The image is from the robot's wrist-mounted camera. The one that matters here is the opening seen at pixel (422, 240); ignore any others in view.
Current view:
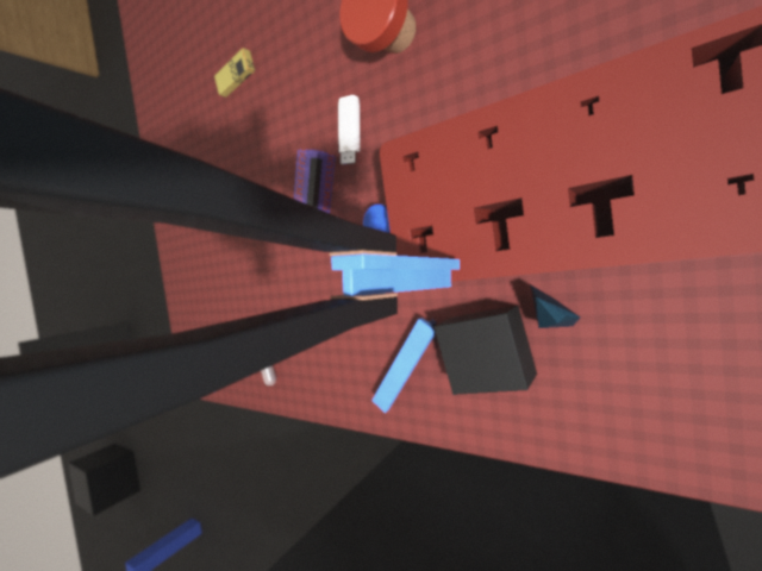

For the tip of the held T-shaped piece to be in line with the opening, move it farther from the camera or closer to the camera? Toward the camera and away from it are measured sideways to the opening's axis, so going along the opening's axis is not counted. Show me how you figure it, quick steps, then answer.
Tip at (447, 273), opening at (422, 240)
Gap along the axis ≈ 9.1 mm
Pushed straight in, it lands at (453, 271)
Its miss has a component of 26.8 px closer to the camera
Scale that way ≈ 1.56 px/mm
Offset = 26.8 / 1.56 = 17.2 mm
Answer: Farther

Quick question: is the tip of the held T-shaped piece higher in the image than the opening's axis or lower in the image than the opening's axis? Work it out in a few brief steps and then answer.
Tip at (447, 273), opening at (422, 240)
Gap along the axis ≈ 9.1 mm
Pushed straight in, it lands at (453, 271)
Its miss has a component of 36.1 px down in the image
Scale that way ≈ 1.7 px/mm
Offset = 36.1 / 1.7 = 21.2 mm
Answer: Lower

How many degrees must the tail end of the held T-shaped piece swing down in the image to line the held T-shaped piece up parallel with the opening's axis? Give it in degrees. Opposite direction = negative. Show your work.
Tip at (447, 273)
50 mm back along its center line: (400, 274)
If it were straight, that would be at (402, 285)
The difference has a component of 10.7 px up in the image
At about 2.24 px/mm, that's 10.7 / 2.24 = 4.8 mm
Its tail end leans asin(4.8 / 50) = 6° that way, so its tip points down in the image
Answer: 6

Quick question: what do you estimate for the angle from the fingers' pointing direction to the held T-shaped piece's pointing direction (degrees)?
0 degrees

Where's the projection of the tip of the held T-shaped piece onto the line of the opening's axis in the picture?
(414, 240)
